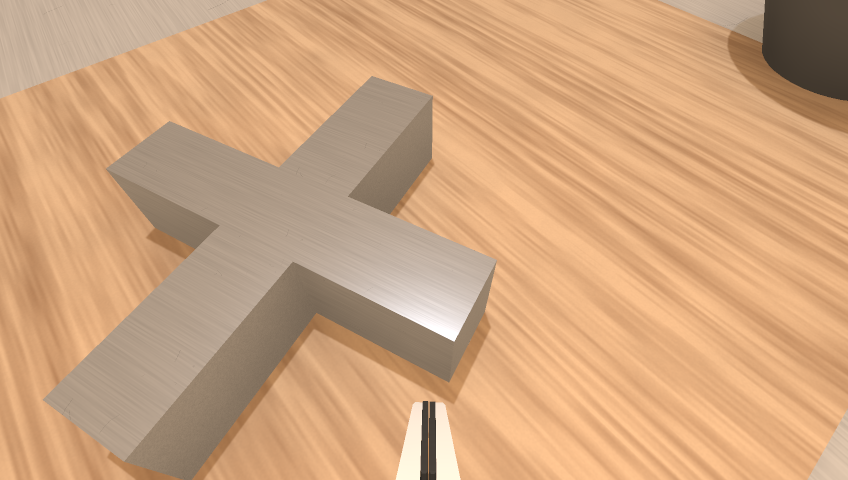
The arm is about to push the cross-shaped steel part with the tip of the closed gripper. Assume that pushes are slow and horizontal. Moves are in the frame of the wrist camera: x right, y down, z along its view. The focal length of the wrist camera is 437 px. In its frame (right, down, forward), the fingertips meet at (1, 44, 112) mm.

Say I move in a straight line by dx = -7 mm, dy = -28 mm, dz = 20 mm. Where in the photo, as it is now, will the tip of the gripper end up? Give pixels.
(404, 290)

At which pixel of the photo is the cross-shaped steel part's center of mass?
(297, 241)

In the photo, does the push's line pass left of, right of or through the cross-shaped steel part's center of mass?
Right of it

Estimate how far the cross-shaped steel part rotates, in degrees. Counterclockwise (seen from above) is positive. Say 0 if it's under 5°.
12
